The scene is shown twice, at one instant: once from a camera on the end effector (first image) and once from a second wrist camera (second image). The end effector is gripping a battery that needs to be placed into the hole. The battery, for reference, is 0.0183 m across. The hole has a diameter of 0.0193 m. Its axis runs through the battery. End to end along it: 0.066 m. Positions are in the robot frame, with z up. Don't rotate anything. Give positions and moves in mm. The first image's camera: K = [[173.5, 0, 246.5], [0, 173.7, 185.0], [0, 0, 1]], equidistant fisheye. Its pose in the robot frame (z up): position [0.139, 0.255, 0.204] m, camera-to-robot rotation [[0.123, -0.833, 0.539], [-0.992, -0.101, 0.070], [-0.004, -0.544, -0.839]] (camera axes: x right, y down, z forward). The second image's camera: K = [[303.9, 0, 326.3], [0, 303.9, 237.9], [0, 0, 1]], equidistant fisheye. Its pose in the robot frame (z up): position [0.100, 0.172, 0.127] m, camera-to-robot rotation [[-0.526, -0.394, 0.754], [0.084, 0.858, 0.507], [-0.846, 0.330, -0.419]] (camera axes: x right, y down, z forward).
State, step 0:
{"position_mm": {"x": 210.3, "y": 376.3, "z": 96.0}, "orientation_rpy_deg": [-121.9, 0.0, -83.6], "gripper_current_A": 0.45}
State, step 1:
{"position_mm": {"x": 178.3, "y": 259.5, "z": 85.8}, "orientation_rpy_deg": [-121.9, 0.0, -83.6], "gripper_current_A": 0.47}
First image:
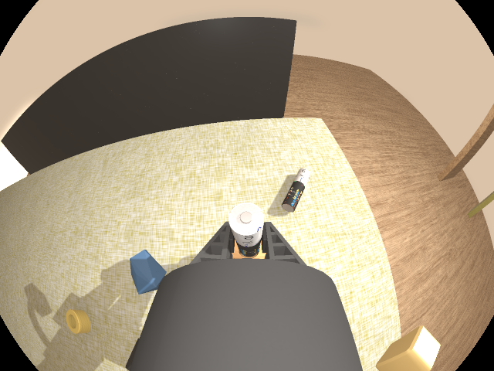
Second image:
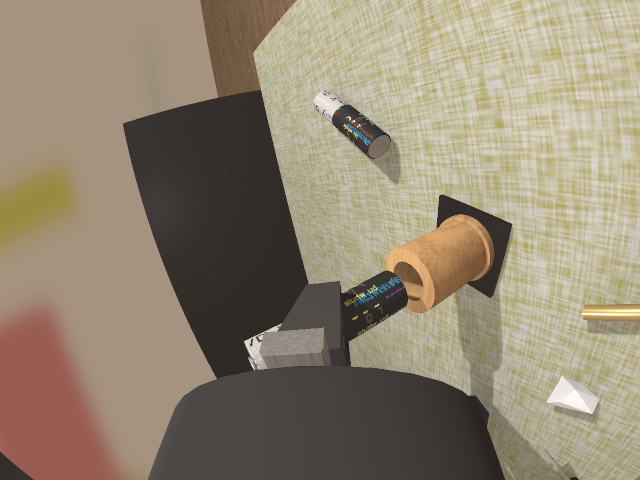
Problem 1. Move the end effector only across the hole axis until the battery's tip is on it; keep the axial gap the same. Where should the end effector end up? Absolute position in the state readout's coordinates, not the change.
{"x": 178.3, "y": 259.7, "z": 85.8}
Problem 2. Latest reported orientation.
[-121.9, 0.0, -83.6]
